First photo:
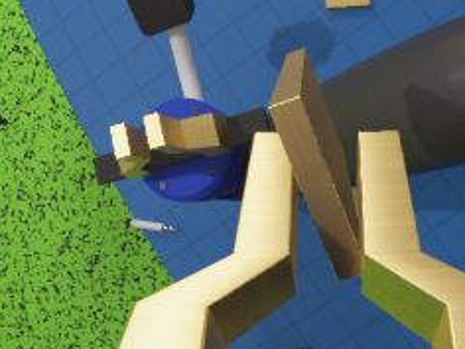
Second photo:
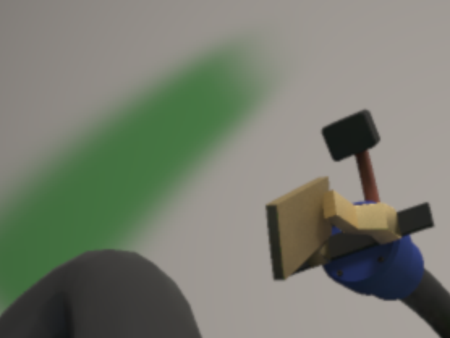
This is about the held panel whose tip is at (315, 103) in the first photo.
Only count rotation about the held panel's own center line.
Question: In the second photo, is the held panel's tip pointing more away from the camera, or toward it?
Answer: Toward
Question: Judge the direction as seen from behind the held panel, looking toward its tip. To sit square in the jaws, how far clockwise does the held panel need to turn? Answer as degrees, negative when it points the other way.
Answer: 19
